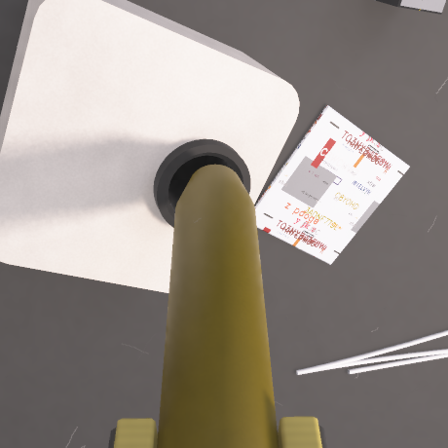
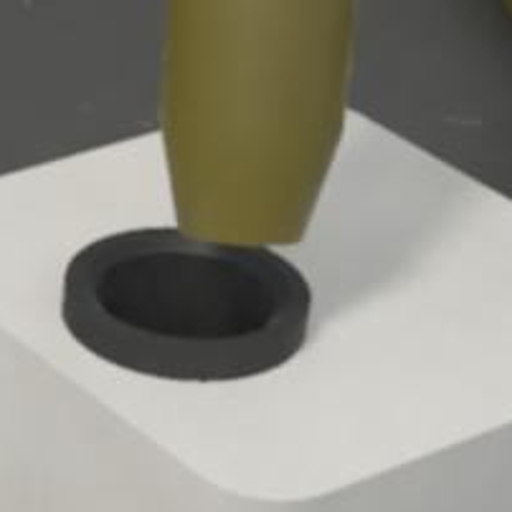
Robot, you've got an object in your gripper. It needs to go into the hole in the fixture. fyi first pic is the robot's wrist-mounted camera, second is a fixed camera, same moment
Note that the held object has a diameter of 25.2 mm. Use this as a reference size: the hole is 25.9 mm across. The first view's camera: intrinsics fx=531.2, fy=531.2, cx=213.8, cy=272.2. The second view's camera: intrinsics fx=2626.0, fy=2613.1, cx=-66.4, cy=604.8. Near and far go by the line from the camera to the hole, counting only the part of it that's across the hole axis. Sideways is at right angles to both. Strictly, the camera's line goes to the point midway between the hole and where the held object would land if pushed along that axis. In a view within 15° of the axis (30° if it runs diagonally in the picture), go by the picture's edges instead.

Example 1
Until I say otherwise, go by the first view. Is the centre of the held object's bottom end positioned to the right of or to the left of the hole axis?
right
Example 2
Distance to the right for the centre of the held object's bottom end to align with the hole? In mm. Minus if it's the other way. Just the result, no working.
-3.9
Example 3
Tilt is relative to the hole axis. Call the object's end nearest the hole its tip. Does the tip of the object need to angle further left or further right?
Further left
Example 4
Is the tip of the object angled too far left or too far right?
Too far right
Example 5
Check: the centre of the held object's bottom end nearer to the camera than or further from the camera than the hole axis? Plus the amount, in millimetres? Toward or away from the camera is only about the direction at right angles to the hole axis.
nearer, 5.7 mm
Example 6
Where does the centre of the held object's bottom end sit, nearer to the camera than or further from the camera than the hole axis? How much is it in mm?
nearer, 5.7 mm
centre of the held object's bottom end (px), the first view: (214, 186)
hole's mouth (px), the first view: (204, 191)
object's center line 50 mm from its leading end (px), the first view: (216, 295)
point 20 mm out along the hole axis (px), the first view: (222, 218)
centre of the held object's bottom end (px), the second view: (239, 234)
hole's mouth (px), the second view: (187, 285)
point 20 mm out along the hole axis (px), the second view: (203, 158)
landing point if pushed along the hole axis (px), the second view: (230, 301)
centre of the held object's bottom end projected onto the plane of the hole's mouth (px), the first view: (205, 173)
